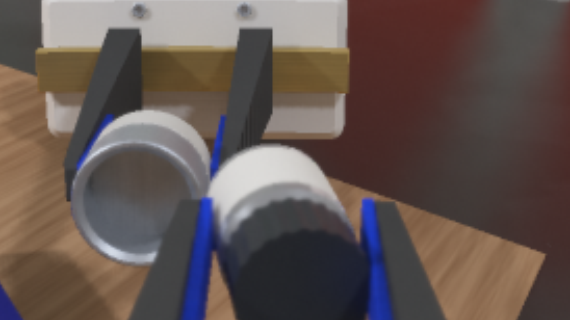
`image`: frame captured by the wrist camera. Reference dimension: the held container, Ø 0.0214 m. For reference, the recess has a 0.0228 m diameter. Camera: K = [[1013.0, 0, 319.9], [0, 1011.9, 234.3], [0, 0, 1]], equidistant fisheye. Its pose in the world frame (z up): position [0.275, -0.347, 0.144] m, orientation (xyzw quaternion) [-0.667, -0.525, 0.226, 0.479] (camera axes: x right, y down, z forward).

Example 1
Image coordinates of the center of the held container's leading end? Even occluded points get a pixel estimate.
[266, 199]
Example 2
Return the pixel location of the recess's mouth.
[136, 205]
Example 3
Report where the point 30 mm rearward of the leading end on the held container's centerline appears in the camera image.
[295, 271]
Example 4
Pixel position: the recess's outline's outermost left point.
[82, 193]
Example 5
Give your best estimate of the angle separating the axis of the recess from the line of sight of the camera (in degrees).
23°
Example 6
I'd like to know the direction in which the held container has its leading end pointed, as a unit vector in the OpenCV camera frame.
[-0.19, -0.39, 0.90]
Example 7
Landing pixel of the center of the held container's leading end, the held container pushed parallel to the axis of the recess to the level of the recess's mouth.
[269, 150]
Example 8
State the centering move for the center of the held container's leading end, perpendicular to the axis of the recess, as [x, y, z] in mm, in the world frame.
[-7.2, -23.5, -16.6]
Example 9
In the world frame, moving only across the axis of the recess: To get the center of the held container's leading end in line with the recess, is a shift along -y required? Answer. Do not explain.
yes
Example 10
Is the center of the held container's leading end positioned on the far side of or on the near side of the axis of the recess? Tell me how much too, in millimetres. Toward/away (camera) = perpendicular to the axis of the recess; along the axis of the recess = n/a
near side, 18.1 mm
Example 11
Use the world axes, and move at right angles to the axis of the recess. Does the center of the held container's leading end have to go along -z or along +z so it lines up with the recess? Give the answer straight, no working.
-z
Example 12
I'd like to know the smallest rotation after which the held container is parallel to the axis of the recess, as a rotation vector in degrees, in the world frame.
[1, 1, -9]
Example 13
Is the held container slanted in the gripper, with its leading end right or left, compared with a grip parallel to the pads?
left
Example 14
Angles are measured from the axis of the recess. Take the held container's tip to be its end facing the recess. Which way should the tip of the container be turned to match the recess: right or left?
Right
